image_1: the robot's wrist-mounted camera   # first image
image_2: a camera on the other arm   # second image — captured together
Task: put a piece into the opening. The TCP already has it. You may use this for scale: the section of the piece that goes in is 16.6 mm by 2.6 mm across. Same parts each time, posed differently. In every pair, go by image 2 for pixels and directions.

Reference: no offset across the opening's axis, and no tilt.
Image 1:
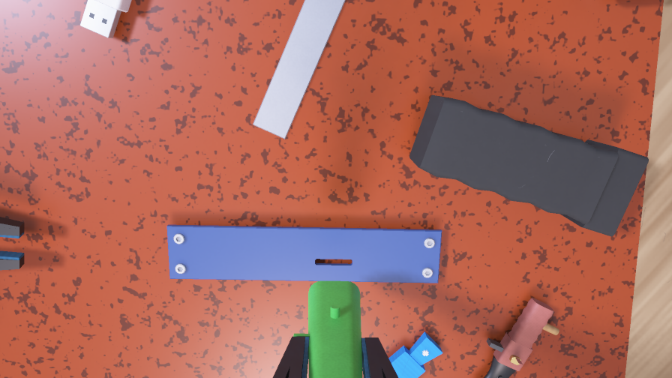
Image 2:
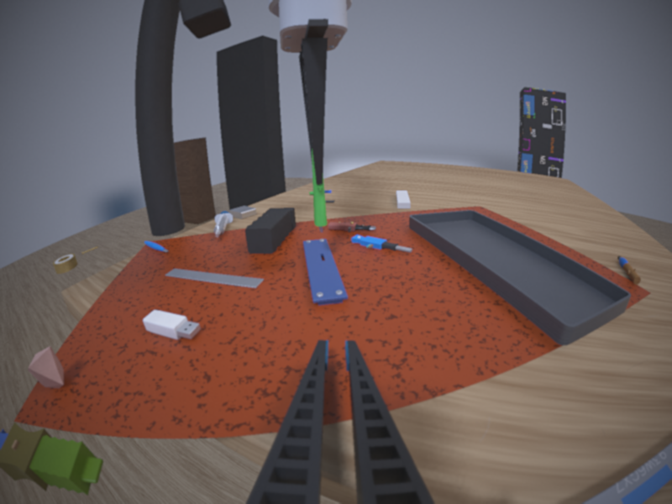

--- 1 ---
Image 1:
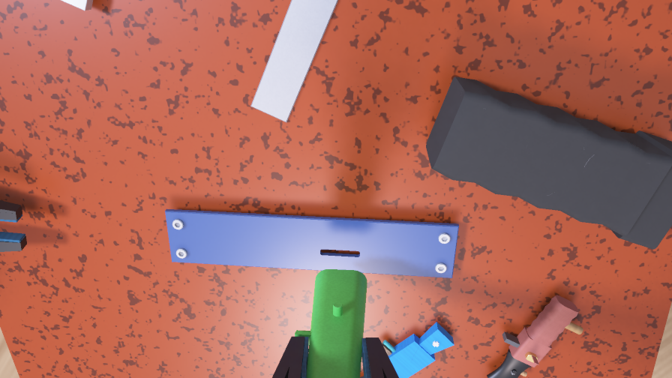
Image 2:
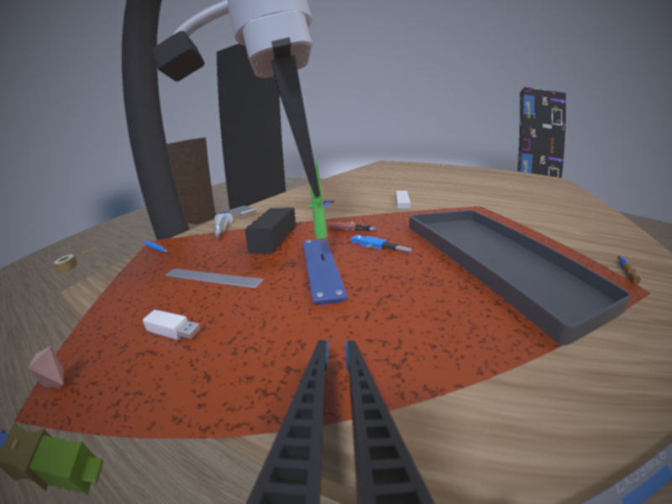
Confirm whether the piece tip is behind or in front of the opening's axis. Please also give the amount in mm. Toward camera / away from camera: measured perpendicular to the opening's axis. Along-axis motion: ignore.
1.9 mm behind
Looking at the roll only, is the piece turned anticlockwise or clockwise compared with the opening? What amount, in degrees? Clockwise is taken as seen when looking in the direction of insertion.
0°
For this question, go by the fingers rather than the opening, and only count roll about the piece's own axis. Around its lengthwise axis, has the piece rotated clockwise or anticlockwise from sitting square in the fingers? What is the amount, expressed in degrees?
0°
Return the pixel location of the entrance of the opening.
(322, 257)
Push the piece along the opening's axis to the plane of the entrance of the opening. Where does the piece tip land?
(322, 256)
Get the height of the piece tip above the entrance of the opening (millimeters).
15.3

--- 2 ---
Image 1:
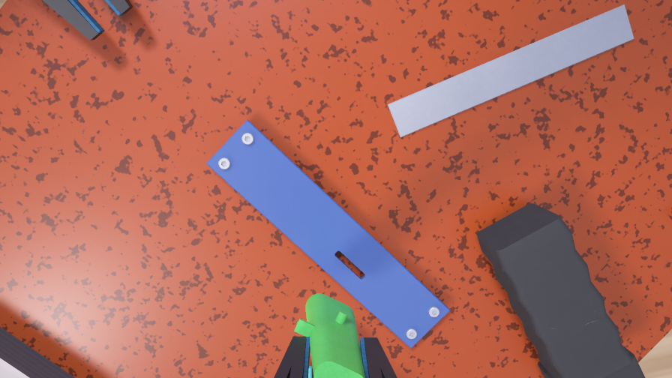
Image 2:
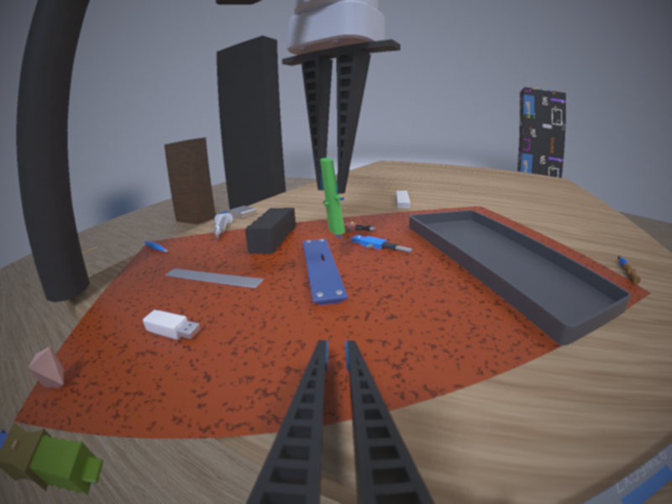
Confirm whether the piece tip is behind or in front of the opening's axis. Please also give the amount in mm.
2.6 mm behind
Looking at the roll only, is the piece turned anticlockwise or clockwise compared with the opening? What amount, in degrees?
17° anticlockwise
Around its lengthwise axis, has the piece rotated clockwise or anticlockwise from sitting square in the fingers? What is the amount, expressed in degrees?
25° clockwise
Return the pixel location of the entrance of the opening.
(322, 257)
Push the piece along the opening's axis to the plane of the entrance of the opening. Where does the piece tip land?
(338, 255)
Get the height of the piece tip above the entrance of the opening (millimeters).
19.2
